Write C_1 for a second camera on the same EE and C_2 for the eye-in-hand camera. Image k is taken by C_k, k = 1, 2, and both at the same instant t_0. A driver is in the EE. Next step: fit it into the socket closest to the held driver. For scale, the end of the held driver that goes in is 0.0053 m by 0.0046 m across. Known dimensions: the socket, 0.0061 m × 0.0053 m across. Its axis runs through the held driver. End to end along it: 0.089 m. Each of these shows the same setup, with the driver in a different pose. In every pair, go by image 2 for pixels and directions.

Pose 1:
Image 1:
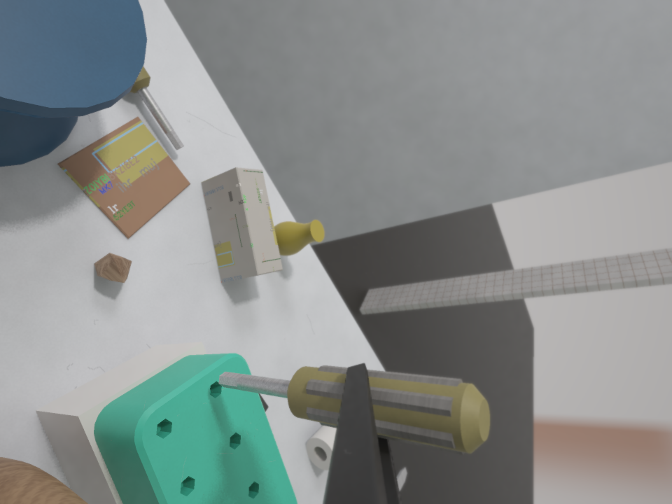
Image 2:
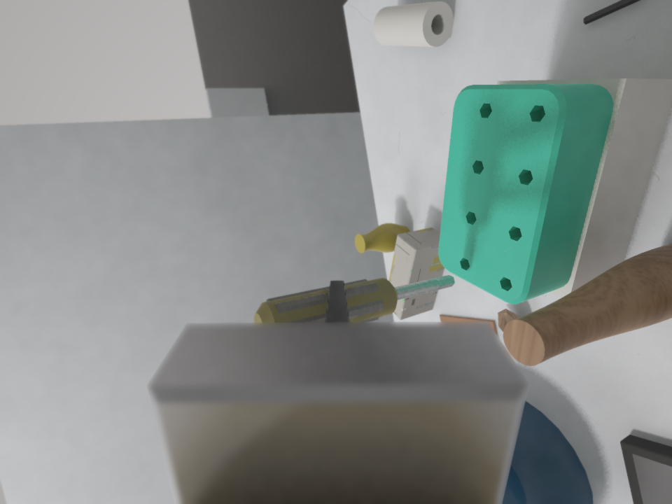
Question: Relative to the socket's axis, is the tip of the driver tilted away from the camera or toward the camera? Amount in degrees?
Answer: Away, 4.5 degrees
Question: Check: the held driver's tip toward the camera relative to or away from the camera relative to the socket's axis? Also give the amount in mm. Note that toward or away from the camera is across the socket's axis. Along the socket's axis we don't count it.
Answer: Away, 1.7 mm
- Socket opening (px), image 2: (464, 264)
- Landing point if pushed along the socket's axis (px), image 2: (465, 276)

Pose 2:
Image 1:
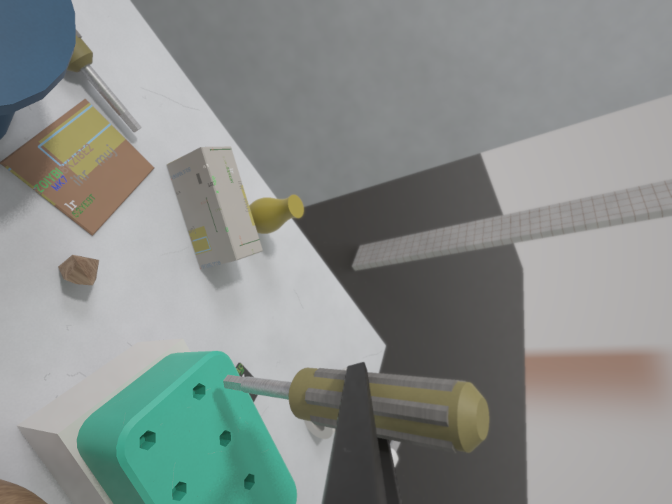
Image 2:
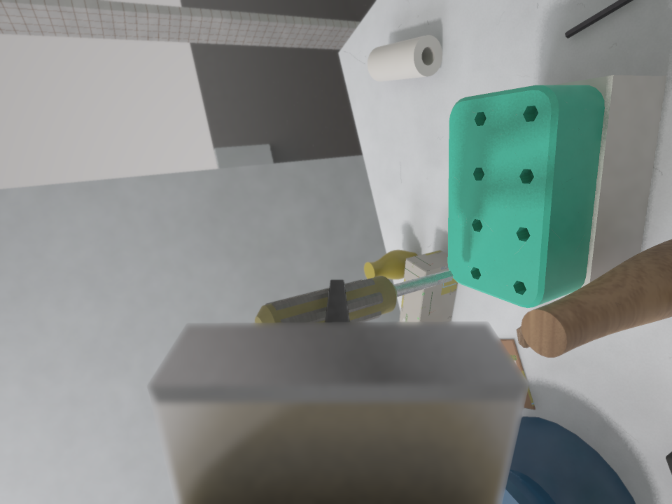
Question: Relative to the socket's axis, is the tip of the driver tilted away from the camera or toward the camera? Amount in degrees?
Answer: Away, 4.7 degrees
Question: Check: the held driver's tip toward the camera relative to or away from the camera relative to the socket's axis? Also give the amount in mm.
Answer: Away, 4.8 mm
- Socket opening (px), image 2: (475, 273)
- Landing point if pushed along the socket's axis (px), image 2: (466, 270)

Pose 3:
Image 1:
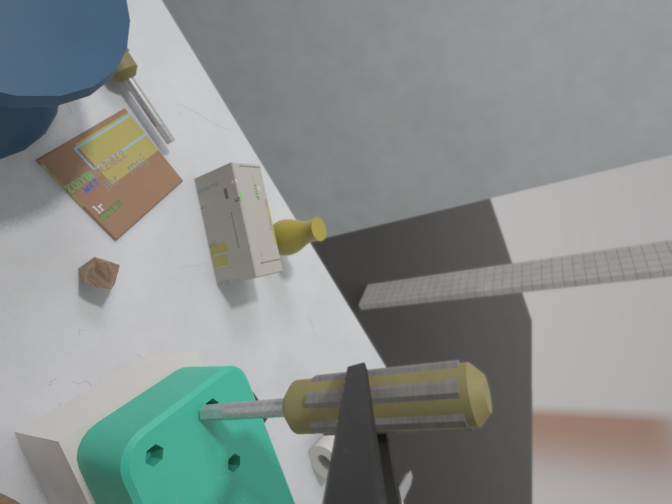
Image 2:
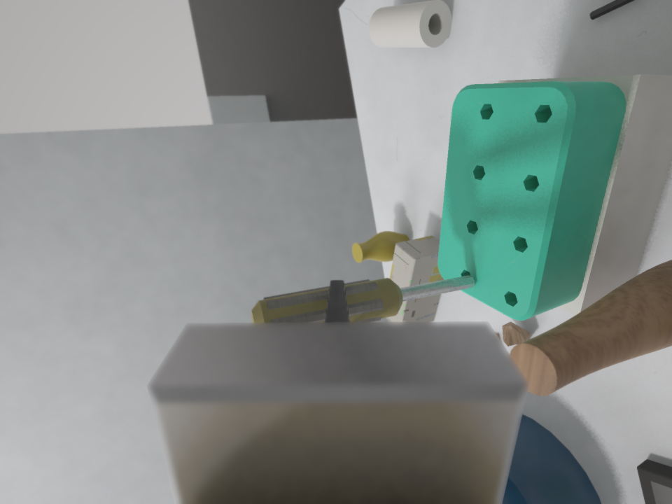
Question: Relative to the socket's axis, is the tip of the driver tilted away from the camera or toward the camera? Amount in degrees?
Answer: Toward, 7.7 degrees
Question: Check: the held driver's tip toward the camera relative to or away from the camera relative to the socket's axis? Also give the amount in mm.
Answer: Toward, 2.6 mm
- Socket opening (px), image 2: (466, 276)
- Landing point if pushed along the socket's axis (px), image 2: (472, 280)
